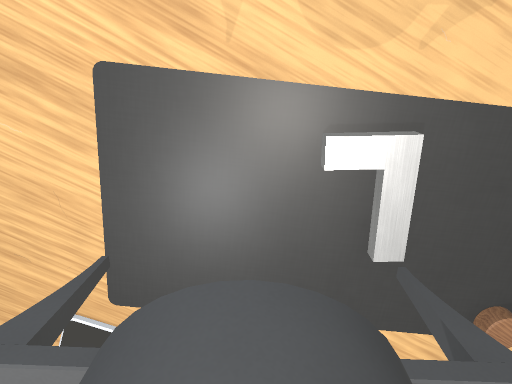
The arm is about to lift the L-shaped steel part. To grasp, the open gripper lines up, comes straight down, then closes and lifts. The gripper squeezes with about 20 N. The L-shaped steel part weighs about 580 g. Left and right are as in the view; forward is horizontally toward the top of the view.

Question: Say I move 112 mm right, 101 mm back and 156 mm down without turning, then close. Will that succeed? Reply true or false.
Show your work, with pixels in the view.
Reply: Open fingertips: (320, 263) and (432, 267)
Their height above the table: 10 mm
Way in: clear.
Between the pads: nothing. They close 5 mm to the side of it.
Answer: false

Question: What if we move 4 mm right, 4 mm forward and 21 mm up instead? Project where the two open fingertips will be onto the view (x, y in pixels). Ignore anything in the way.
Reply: (88, 287) and (439, 300)

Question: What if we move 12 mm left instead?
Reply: (78, 260) and (365, 271)

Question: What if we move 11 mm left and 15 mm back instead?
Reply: (87, 294) and (362, 304)

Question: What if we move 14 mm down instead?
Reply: (124, 242) and (383, 252)

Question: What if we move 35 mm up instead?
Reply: (49, 334) and (451, 349)

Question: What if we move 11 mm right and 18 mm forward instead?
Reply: (133, 216) and (437, 228)
